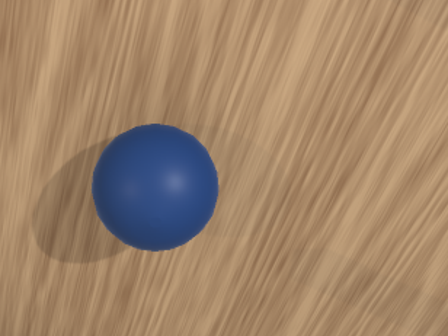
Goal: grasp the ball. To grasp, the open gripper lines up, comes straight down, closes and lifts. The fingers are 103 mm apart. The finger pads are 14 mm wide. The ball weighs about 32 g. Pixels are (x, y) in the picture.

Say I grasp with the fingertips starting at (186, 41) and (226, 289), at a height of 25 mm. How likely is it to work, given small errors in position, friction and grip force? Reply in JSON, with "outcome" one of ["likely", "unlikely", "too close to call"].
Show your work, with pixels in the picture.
Way in: clear.
The fingers overlap it by 17 mm from their tips.
They meet a corner or a slope.
That's too steep for friction to hold.
Answer: {"outcome": "unlikely"}
